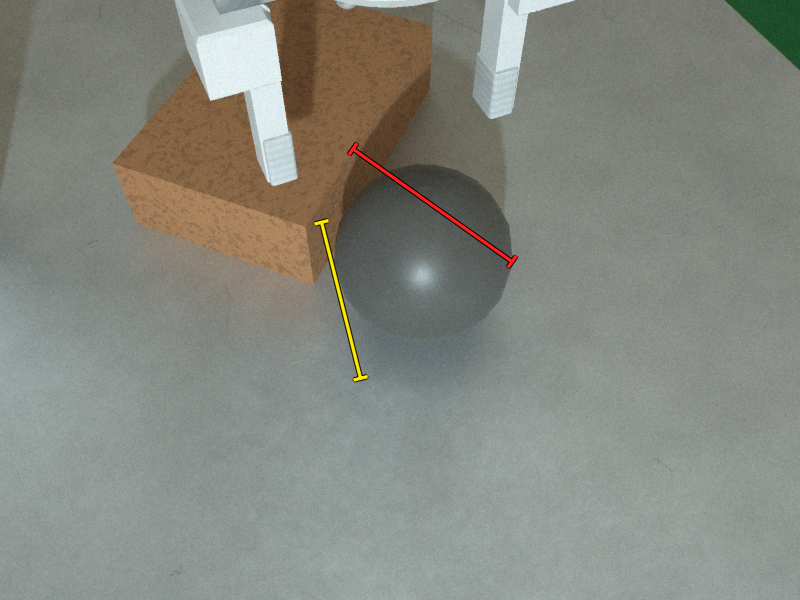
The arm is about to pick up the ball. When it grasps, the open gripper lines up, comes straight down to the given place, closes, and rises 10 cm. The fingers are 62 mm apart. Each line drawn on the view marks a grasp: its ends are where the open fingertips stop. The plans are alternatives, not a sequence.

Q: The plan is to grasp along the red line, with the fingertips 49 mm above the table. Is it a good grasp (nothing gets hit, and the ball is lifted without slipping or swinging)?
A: No.

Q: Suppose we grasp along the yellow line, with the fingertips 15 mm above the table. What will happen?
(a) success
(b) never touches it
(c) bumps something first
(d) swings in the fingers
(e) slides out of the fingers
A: c
